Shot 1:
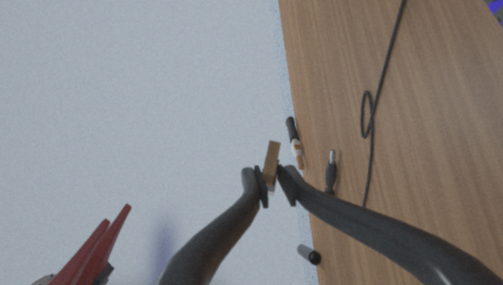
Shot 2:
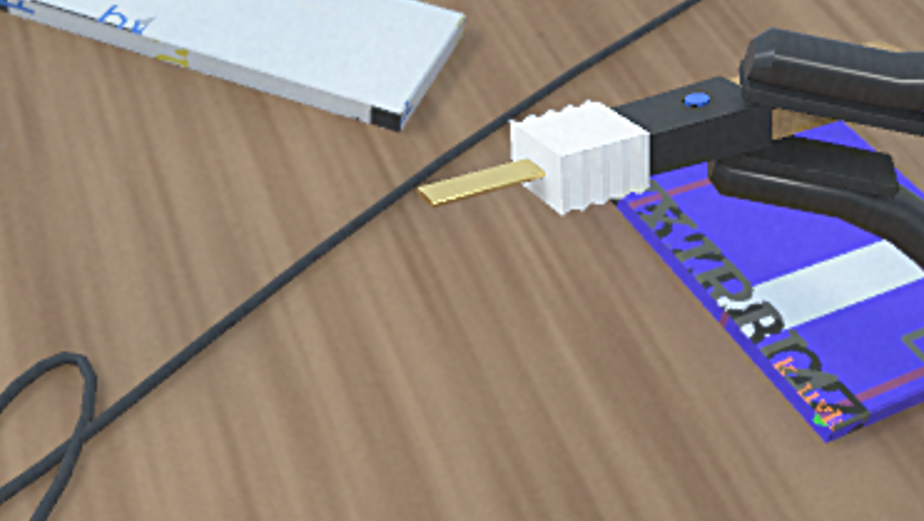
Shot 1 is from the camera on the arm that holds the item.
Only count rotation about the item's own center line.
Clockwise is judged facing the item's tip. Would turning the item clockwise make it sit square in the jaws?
Yes
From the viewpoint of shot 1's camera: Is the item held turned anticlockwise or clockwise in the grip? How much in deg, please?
Clockwise, 18.4°
